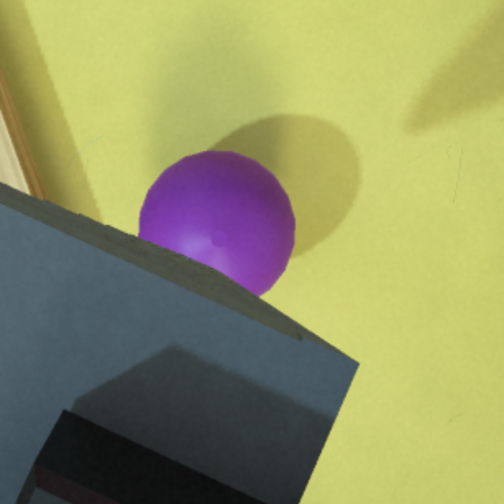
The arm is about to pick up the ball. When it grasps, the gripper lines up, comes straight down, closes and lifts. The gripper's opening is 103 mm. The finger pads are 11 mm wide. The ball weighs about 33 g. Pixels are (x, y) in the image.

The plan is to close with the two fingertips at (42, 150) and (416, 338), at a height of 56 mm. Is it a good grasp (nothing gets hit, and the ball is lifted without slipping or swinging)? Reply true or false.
false
